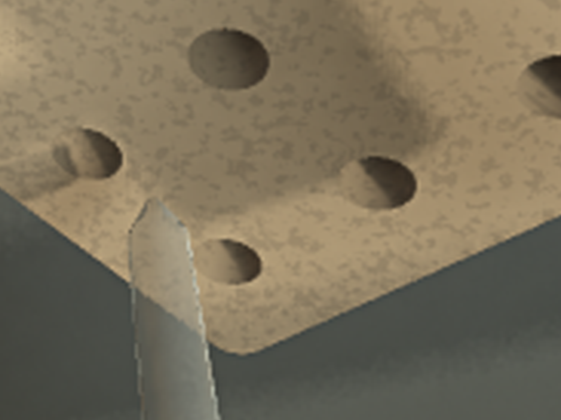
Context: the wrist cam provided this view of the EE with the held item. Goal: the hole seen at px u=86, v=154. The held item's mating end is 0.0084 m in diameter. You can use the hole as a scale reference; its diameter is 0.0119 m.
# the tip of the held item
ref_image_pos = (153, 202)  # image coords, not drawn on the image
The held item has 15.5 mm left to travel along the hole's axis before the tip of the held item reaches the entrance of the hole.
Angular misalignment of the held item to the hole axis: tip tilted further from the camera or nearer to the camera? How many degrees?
further, 13 degrees

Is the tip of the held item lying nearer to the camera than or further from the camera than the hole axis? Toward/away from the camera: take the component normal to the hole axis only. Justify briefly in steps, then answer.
Tip at (153, 202), hole at (86, 154)
Gap along the axis ≈ 15.5 mm
Pushed straight in, it lands at (168, 124)
Its miss has a component of 48.8 px nearer to the camera
Scale that way ≈ 4.4 px/mm
Offset = 48.8 / 4.4 = 11.1 mm
Answer: nearer

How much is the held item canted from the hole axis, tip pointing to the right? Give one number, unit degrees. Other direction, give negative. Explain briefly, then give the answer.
Tip at (153, 202)
30 mm back along its center line: (174, 372)
If it were straight, that would be at (115, 399)
The difference has a component of 50.3 px to the right
At about 8.61 px/mm, that's 50.3 / 8.61 = 5.8 mm
Its back end leans asin(5.8 / 30) = 11° that way, so its tip points to the left
Answer: -11

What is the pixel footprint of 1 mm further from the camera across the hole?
4.2
